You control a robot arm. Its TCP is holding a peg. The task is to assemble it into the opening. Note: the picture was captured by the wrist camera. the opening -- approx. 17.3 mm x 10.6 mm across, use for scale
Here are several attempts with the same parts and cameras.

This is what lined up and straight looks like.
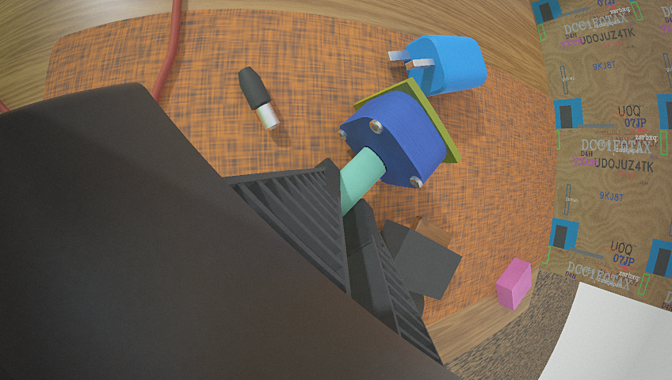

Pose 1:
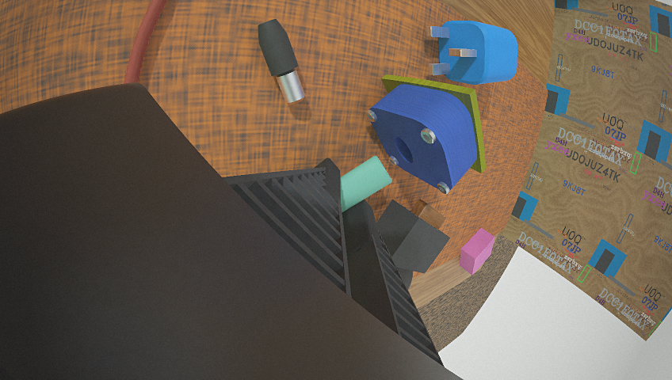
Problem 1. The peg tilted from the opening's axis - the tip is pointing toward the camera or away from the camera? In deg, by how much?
Toward, 18°
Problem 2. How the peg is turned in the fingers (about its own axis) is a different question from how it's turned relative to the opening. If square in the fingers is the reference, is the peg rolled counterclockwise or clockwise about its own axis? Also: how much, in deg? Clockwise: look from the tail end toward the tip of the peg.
Clockwise, 18°
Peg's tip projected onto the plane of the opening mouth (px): [403, 150]

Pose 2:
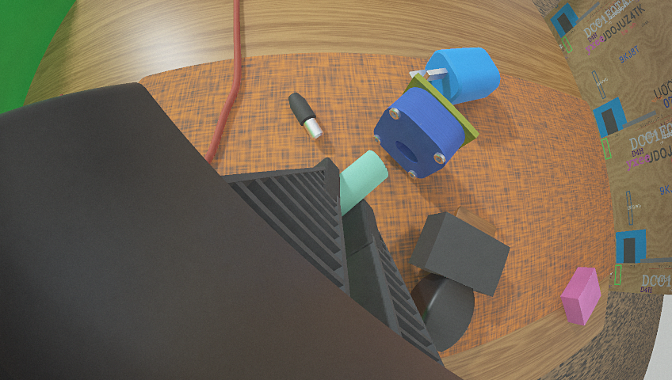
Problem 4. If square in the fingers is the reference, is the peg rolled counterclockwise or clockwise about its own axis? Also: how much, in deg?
0°
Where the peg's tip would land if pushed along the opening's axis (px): [404, 137]

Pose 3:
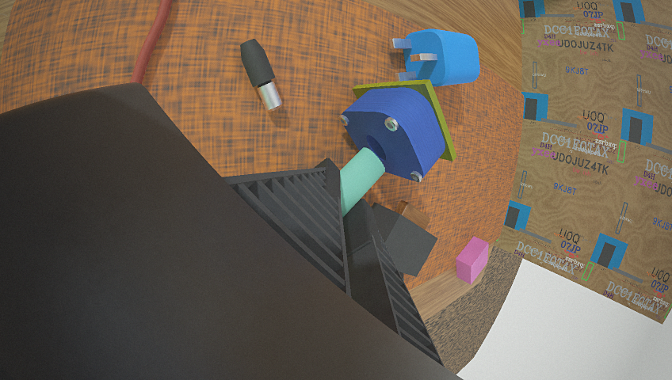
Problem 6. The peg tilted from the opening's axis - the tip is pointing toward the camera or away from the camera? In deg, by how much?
Away, 2°
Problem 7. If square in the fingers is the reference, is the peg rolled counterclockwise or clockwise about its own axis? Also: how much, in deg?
Counterclockwise, 4°
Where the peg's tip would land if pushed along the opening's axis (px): [380, 152]

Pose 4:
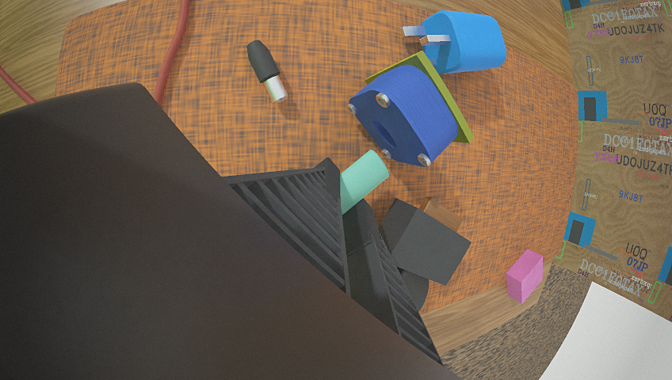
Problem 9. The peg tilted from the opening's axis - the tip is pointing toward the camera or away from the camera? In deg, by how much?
Toward, 2°
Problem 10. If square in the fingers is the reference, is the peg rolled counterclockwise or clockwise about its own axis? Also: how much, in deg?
Clockwise, 8°
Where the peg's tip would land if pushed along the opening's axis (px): [395, 148]

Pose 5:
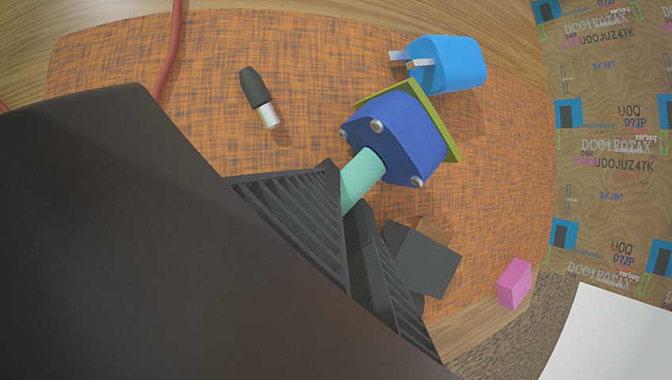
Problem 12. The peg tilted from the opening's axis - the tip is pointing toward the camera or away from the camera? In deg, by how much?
0°
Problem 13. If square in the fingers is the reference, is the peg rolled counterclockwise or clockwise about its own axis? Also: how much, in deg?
0°
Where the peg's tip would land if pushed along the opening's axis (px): [376, 158]

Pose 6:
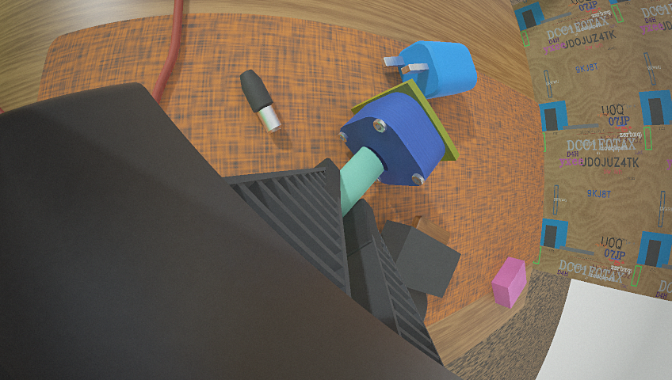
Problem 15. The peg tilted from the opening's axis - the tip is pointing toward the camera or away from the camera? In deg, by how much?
0°
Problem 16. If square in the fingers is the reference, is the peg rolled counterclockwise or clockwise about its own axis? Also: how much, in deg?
0°
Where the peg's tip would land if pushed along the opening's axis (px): [375, 156]

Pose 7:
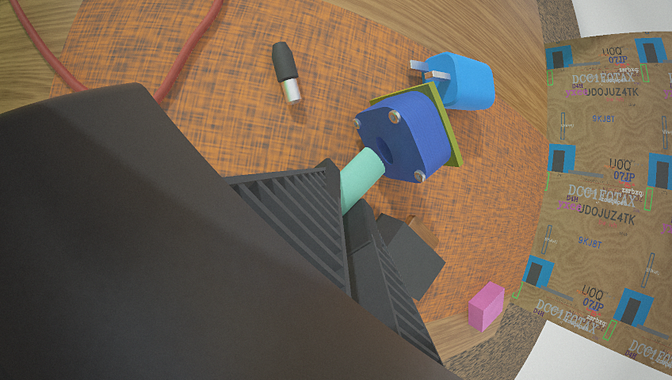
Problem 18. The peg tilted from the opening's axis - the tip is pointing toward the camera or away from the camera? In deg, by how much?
Toward, 4°
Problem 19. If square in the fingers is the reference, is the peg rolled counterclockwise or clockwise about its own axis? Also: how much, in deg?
Clockwise, 6°
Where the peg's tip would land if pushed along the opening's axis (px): [389, 149]
